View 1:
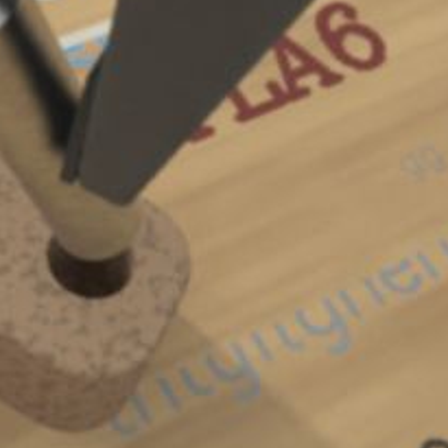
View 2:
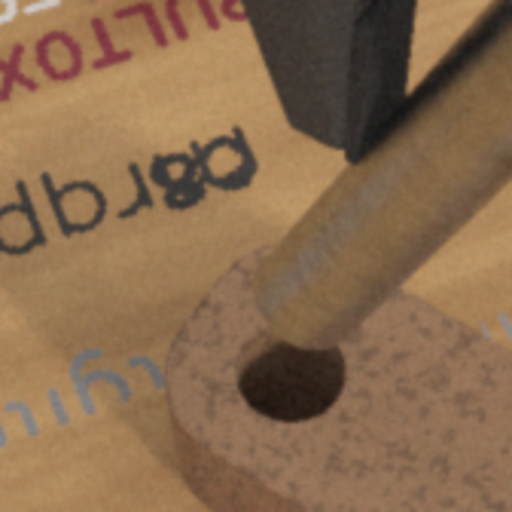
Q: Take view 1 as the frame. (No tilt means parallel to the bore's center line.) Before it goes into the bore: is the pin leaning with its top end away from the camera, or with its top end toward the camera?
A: toward
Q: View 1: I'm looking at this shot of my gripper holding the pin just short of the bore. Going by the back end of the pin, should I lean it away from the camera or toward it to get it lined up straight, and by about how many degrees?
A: Away from the camera, 10°
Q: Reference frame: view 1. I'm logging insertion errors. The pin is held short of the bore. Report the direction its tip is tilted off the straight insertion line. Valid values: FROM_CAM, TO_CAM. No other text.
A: FROM_CAM
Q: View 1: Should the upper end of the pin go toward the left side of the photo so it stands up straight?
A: No
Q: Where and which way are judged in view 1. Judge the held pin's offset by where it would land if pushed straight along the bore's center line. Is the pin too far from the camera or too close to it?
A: Too close to the camera, by 1.5 mm.
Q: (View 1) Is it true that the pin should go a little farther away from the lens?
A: Yes
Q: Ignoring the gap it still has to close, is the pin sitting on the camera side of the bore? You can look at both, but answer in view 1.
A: Yes
